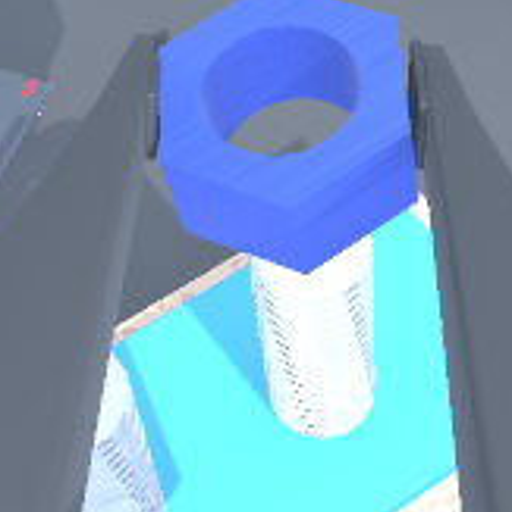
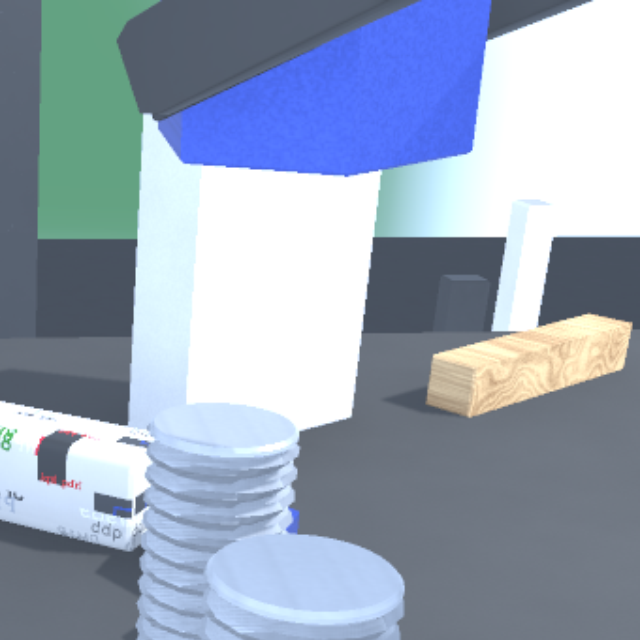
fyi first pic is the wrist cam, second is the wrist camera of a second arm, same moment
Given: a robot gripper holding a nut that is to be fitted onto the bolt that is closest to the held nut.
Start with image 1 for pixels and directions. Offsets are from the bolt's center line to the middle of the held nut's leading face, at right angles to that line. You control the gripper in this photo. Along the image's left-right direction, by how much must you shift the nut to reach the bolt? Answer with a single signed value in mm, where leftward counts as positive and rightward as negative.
-0.7 mm

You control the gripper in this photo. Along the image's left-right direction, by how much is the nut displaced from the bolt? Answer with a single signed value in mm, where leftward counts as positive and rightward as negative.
+0.7 mm

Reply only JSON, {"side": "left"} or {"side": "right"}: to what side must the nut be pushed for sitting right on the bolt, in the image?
{"side": "right"}

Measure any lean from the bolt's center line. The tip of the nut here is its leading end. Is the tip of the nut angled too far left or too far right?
Too far right

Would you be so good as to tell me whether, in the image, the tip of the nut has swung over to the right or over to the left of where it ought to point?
It has swung 4.4° over to the right.

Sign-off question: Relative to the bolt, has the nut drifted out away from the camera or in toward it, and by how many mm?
In toward the camera, 6.0 mm

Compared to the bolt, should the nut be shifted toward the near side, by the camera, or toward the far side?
Toward the far side, 6.0 mm.

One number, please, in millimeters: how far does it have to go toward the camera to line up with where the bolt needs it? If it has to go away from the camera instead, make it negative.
-6.0 mm
